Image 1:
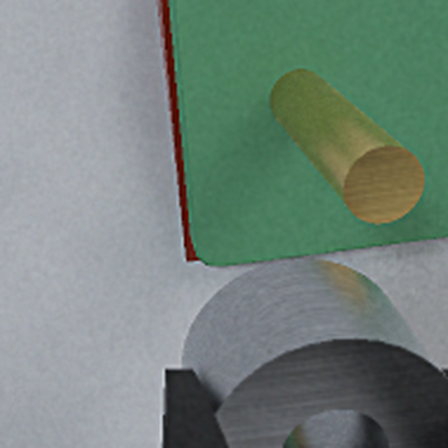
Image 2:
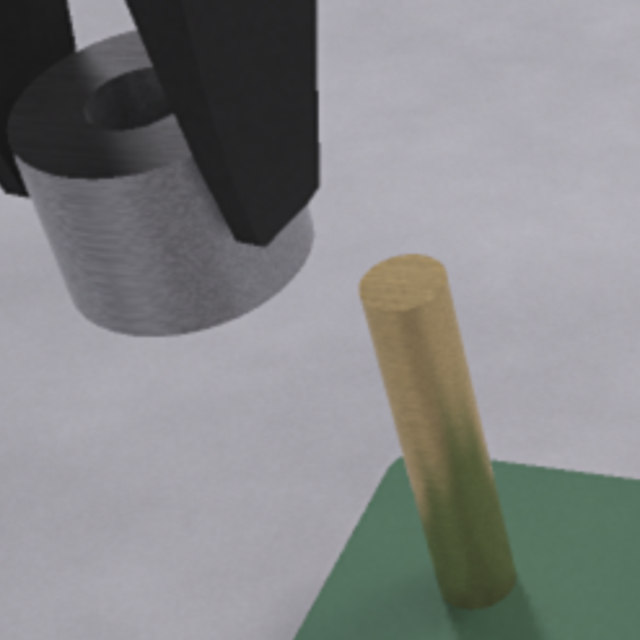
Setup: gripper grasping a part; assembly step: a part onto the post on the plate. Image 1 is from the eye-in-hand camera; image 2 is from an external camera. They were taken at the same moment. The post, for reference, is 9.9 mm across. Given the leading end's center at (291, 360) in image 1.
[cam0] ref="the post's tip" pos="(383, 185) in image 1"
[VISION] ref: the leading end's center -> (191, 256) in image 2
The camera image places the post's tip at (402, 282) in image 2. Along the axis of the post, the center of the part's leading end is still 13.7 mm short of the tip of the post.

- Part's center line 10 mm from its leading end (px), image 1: (311, 405)
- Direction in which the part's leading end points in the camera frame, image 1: [-0.01, -0.44, 0.90]
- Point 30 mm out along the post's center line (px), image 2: (343, 47)
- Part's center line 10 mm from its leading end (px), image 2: (164, 177)
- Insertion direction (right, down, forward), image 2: [0.17, 0.72, 0.67]
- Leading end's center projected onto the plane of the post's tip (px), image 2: (225, 356)
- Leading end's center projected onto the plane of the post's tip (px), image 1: (269, 310)
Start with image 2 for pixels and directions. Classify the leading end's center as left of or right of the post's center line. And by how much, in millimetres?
20.7 mm left
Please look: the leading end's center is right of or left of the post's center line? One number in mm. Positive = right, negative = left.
-20.7
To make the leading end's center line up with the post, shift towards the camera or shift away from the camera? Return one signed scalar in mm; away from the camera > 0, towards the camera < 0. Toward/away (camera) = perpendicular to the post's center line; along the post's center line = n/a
+4.0
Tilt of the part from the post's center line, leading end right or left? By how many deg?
0°
